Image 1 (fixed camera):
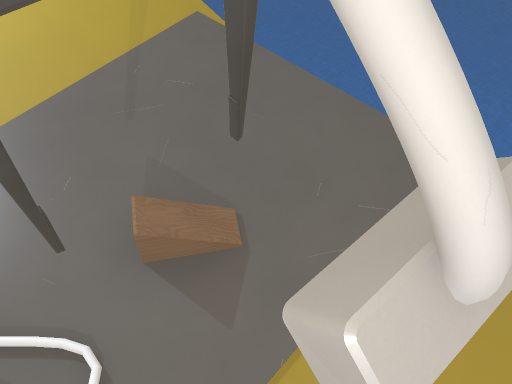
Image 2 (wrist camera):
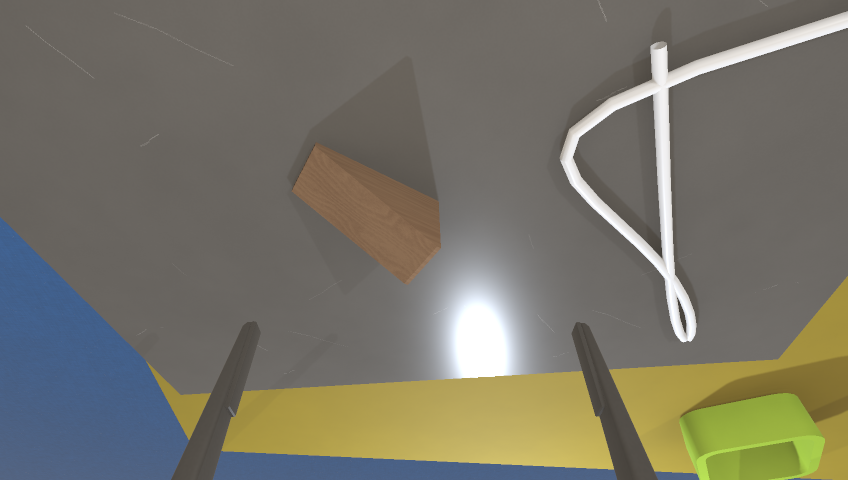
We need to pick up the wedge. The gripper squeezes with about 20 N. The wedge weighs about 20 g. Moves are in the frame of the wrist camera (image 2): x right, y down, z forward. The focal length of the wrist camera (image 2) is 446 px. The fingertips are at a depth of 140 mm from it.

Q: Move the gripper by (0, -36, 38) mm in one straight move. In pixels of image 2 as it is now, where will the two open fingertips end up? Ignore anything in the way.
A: (293, 216) and (540, 218)

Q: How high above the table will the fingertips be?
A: 36 mm

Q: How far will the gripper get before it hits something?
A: All the way
